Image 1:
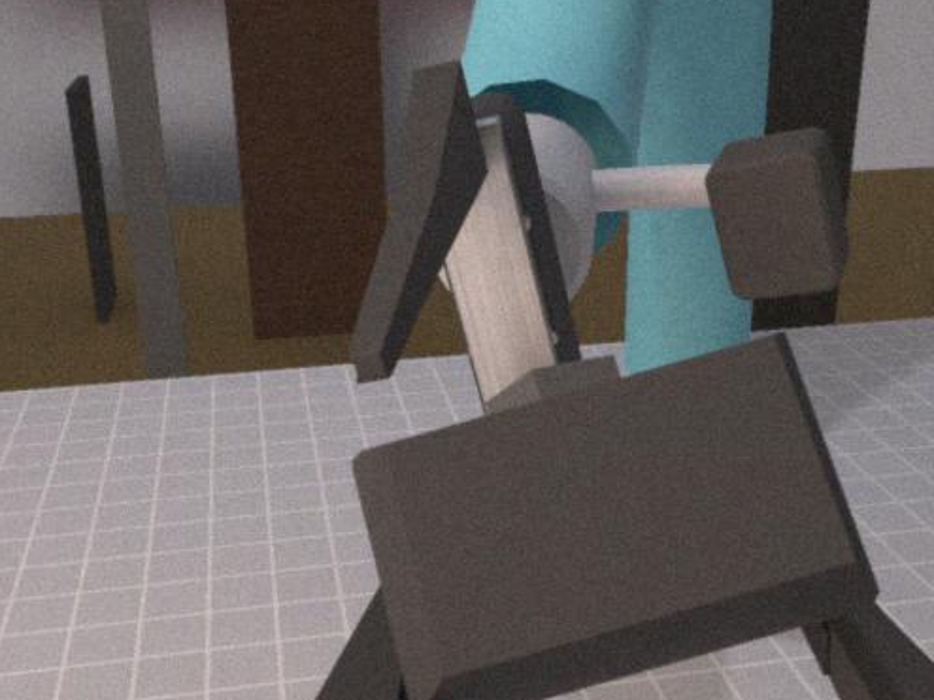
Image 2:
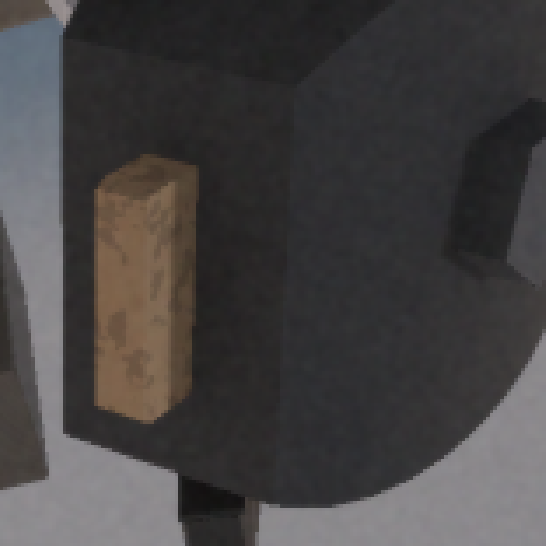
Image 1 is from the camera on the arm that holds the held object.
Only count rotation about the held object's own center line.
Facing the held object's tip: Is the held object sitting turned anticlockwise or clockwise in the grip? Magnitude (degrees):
13° clockwise
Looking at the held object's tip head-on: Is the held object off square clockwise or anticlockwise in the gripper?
clockwise
